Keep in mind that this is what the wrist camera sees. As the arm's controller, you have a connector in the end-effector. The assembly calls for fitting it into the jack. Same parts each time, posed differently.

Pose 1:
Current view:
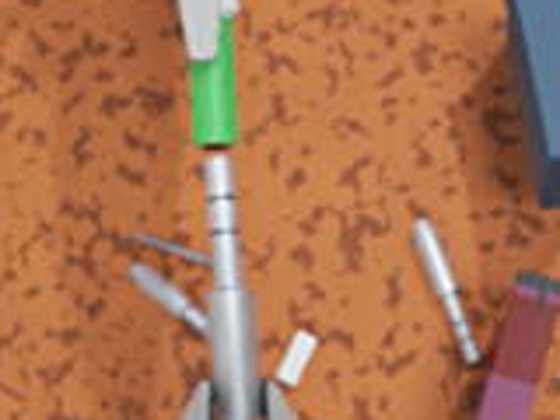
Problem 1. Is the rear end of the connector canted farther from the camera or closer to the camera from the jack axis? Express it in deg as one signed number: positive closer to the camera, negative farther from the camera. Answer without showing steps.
1

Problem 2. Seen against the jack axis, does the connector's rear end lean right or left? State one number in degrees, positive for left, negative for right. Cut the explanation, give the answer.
-2

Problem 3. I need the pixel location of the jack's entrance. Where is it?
(216, 147)

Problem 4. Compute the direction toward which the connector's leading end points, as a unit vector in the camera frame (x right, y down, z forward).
[-0.09, -0.99, 0.09]

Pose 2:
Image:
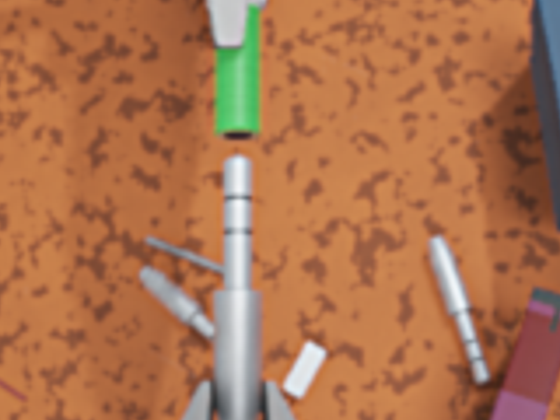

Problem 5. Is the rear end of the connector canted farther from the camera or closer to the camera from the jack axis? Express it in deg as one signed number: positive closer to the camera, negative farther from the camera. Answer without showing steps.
0

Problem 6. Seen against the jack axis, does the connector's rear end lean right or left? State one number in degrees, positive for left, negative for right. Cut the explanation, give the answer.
0

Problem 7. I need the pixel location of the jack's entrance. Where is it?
(237, 135)

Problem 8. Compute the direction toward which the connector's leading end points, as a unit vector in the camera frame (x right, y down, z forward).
[0.00, -0.99, 0.11]

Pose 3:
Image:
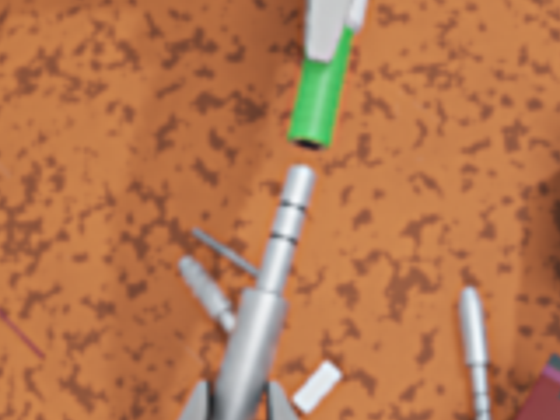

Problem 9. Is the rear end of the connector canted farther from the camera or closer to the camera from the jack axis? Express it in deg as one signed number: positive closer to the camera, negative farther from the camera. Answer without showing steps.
0

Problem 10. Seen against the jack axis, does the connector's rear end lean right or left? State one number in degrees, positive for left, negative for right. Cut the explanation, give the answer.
4

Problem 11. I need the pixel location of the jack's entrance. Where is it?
(308, 144)

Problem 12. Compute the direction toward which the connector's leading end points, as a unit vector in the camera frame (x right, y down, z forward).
[0.28, -0.95, 0.12]

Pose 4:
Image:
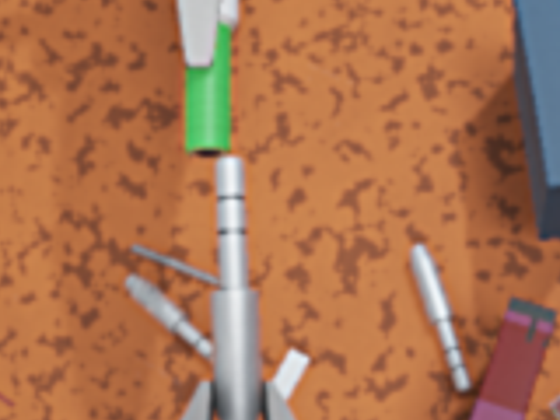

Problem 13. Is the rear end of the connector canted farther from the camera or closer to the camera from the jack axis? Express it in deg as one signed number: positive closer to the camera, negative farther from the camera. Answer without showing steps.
0

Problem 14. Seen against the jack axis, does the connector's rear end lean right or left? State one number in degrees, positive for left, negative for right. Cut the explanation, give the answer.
-2

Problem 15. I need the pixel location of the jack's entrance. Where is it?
(207, 153)

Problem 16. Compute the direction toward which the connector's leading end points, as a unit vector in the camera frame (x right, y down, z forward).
[-0.04, -0.99, 0.11]

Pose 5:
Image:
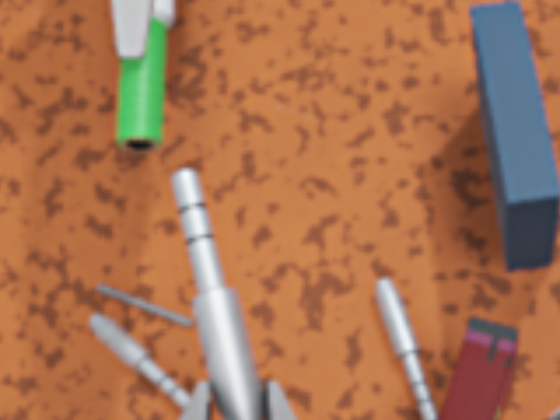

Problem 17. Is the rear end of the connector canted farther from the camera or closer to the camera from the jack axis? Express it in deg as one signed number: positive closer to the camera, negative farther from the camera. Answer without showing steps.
2

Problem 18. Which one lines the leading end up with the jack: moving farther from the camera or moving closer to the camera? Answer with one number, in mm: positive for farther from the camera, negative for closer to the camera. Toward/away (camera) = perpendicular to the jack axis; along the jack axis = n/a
-3

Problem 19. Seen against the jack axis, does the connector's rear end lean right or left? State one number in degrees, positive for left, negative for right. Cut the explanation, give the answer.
-14

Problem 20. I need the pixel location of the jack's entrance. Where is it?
(139, 144)

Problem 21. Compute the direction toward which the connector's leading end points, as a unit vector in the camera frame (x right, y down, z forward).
[-0.24, -0.95, 0.22]

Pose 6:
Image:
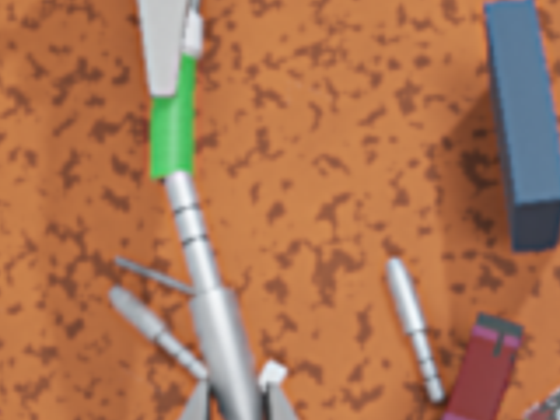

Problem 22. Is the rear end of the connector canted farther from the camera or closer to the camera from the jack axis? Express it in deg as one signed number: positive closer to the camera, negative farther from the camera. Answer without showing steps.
8

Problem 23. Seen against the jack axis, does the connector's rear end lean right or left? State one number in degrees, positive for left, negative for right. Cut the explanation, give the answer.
-15

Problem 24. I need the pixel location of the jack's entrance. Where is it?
(172, 180)

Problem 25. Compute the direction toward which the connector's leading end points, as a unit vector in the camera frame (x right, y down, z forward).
[-0.27, -0.94, 0.22]

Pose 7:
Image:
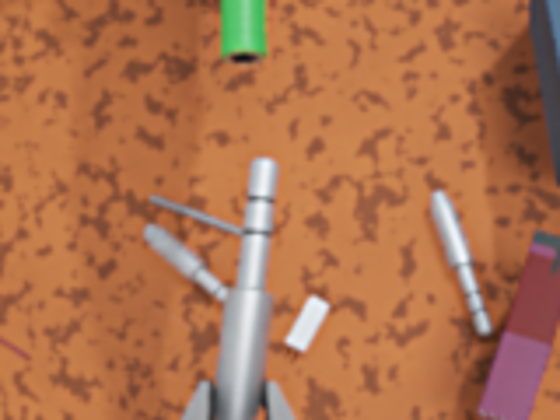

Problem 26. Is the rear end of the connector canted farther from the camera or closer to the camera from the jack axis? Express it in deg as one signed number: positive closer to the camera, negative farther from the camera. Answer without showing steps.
1

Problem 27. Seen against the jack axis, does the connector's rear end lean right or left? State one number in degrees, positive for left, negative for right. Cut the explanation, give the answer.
7

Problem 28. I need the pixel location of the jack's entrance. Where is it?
(244, 58)

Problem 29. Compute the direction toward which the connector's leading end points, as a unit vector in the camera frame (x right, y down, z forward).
[0.12, -0.99, 0.11]

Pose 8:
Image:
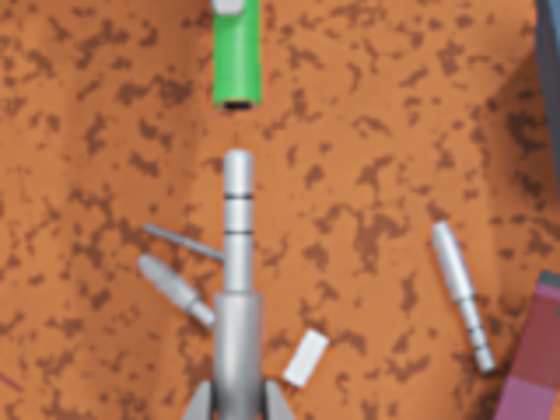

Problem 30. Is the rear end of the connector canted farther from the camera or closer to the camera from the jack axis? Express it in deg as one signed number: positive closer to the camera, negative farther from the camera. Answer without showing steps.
-13

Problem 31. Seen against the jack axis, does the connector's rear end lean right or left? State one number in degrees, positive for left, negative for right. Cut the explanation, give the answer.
0

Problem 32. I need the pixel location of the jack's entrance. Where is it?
(237, 105)

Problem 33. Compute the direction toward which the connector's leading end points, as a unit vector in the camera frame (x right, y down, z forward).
[0.00, -0.99, -0.12]
